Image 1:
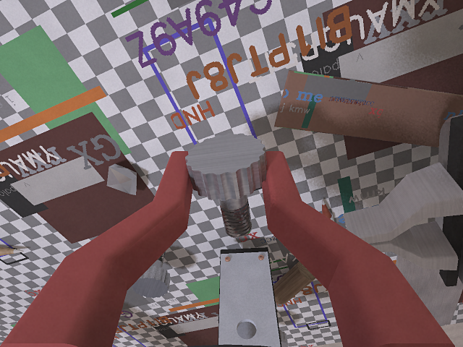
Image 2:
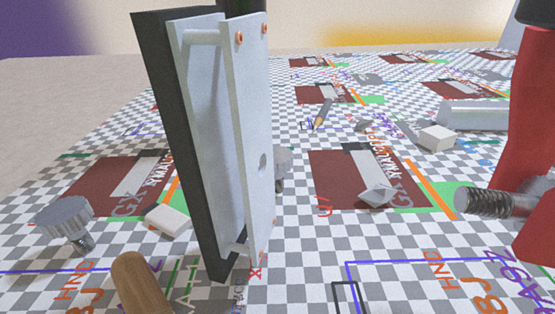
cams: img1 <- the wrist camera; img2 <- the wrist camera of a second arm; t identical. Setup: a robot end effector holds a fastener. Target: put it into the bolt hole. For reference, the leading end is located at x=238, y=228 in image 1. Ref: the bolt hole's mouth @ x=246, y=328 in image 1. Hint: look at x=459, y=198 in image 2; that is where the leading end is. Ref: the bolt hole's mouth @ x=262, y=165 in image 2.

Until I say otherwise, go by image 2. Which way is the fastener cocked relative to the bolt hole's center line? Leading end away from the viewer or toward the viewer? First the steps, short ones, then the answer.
If it were straight, the fastener would be seen about 111° from end-on
It's seen about 116° from end-on
Its tail end leans 116 - 111 = 5° away from the viewer, so its leading end points toward the viewer
So: toward
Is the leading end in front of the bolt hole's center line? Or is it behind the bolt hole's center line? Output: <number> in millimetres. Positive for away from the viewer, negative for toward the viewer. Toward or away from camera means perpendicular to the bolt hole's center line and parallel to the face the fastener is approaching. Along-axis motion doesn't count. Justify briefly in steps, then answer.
Image 2: leading end at x=459, y=198, bolt hole at x=262, y=165
Image 1: leading end at x=238, y=228, bolt hole at x=246, y=328
Let g be the gap along the axis, d the offset away from image 2's camera, and s the offset downward in image 2
s ≈ 1.9 mm
In image 2 it looks 84.0 mm out along the axis: 0.95 g + 0.31 d = 84.0
In image 1 it looks 0.1 mm across the axis (right is positive): -0.78 d + 0.63 s = 0.1
Solving: g = 88.0 mm, d = 1.4 mm
So: 1.4
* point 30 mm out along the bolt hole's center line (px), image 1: x=244, y=303
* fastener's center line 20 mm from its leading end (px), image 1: x=232, y=192
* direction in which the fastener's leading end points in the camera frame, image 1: [0.15, 0.81, 0.57]
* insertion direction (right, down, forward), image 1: [0.08, 0.79, 0.61]
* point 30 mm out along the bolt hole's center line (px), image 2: x=322, y=173
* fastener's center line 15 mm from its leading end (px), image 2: x=500, y=204
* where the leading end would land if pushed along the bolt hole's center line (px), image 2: x=262, y=168
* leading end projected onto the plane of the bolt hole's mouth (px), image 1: x=246, y=324
